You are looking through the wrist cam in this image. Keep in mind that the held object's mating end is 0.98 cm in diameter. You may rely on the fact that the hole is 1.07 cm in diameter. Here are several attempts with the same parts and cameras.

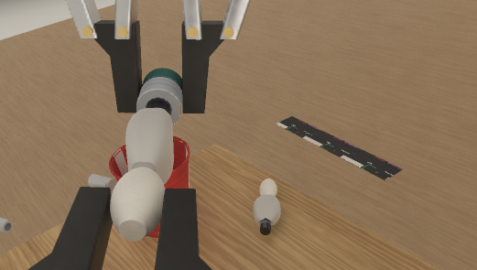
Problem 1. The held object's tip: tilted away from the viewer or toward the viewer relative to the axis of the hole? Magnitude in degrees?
0 degrees
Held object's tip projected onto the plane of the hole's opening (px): (158, 109)
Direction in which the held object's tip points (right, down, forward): [0.03, -0.51, 0.86]

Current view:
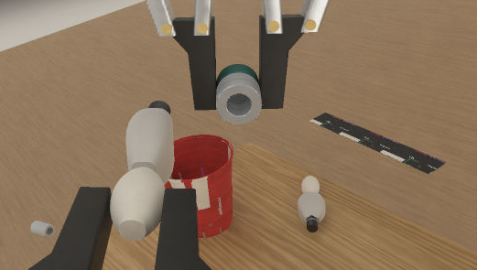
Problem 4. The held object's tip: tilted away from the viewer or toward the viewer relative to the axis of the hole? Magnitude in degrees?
0 degrees
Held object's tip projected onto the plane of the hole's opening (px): (159, 109)
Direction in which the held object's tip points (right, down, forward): [0.03, -0.51, 0.86]
